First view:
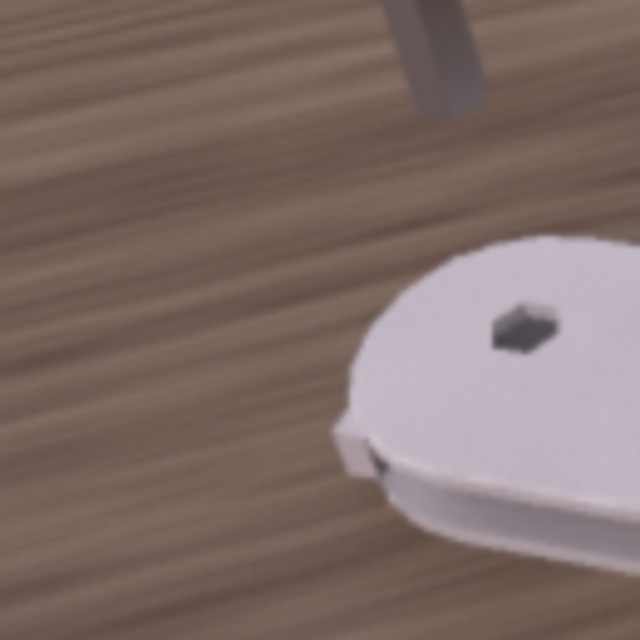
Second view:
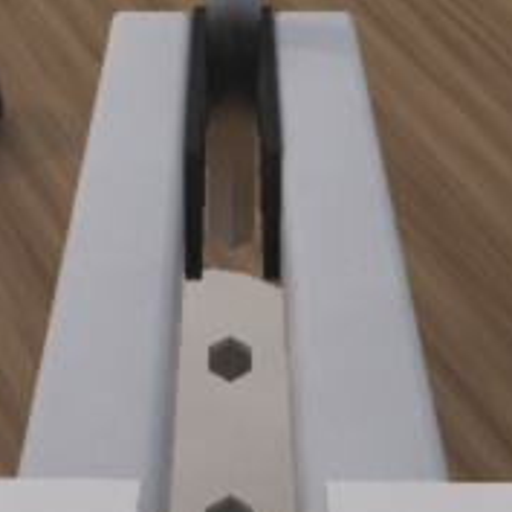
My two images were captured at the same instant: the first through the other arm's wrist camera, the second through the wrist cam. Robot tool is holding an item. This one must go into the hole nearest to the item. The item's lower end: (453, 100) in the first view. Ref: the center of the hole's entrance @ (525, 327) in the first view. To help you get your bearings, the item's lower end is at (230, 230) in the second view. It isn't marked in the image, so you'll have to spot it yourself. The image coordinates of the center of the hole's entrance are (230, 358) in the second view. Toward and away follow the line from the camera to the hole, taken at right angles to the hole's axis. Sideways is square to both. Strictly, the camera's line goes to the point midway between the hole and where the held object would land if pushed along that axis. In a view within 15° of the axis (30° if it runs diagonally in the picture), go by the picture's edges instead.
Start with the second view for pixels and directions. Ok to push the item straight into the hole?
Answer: Yes. It's lined up and straight, so push it straight in.
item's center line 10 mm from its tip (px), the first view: (423, 6)
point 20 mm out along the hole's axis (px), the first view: (475, 168)
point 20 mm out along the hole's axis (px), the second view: (230, 269)
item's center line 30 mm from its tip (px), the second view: (232, 59)
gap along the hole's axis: 27.7 mm
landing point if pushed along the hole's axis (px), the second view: (230, 358)
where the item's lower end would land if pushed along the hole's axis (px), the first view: (525, 327)
